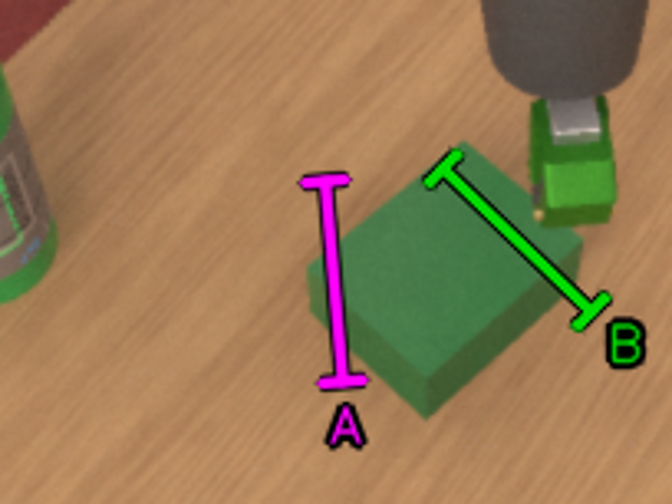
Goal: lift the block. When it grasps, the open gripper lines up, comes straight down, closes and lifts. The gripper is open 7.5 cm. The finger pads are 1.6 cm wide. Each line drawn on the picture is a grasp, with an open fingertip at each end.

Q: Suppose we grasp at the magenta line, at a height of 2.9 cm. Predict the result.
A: It slips out as the fingers close.
